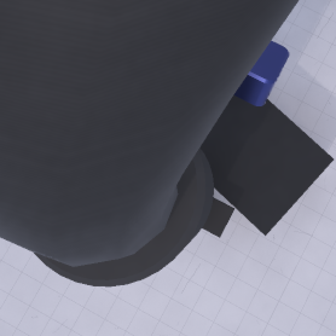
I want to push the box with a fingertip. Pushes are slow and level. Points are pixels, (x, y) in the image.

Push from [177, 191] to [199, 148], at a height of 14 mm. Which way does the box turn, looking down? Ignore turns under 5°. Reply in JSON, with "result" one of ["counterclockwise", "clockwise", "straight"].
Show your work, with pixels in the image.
In the image, it goes mostly up.
The center of mass is at [247, 153].
The push's line passes left of the center of mass.
Pushing up, left of the center of mass, turns it clockwise.
Answer: {"result": "clockwise"}
